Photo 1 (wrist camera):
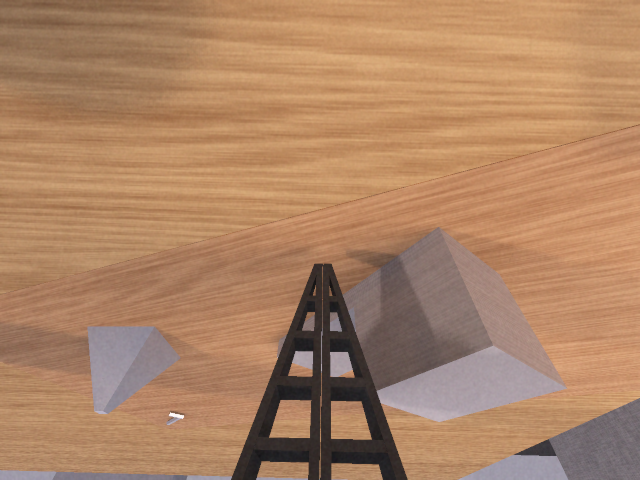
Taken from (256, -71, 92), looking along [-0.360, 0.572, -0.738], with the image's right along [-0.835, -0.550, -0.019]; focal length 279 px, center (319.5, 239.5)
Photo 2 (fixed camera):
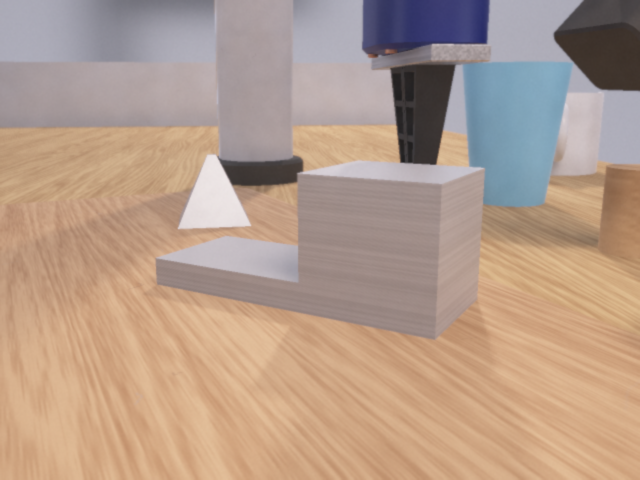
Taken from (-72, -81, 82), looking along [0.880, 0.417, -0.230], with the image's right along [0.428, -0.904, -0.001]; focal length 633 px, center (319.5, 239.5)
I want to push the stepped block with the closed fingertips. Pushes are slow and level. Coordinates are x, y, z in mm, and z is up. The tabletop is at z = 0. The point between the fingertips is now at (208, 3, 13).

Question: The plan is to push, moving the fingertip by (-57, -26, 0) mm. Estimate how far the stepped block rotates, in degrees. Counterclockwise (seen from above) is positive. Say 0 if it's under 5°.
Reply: -29
